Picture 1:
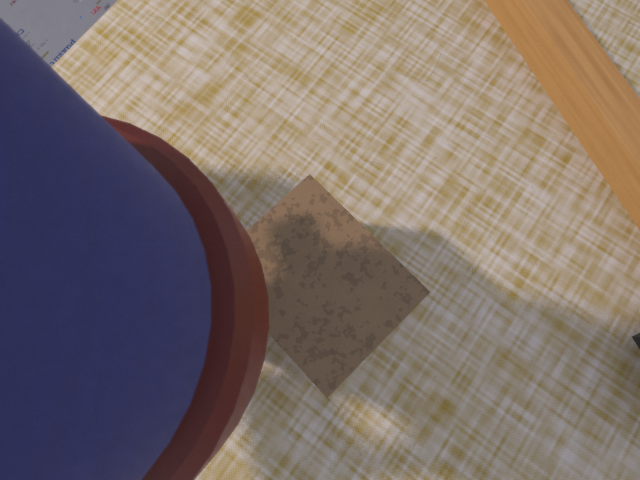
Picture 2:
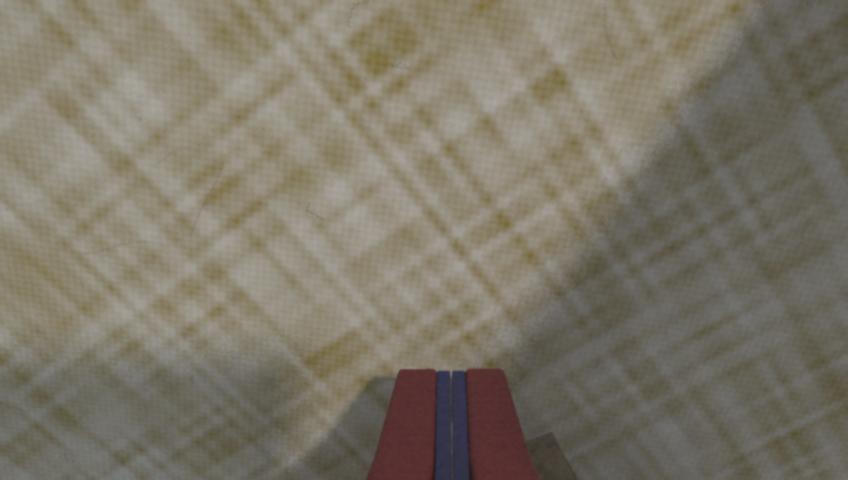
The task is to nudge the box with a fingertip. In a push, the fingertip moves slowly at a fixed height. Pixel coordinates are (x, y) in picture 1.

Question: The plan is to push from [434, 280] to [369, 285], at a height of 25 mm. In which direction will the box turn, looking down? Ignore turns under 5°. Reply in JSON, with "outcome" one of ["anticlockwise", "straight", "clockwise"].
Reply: {"outcome": "clockwise"}
